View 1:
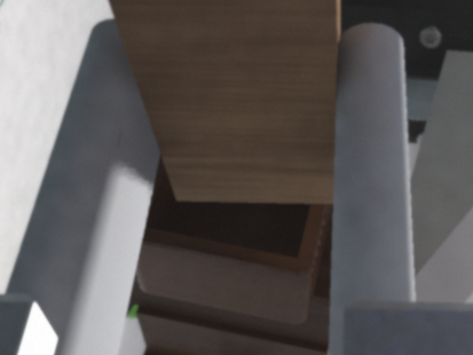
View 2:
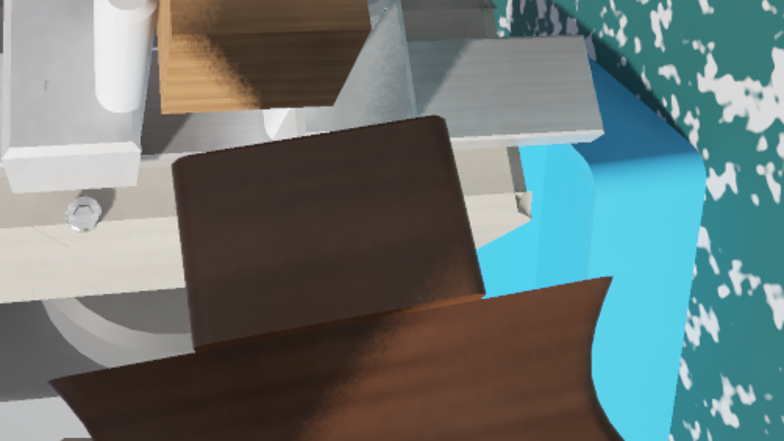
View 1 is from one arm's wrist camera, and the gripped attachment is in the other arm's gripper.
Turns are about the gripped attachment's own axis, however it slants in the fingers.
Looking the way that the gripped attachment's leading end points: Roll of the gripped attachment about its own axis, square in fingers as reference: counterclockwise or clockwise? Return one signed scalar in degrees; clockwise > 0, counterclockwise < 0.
2
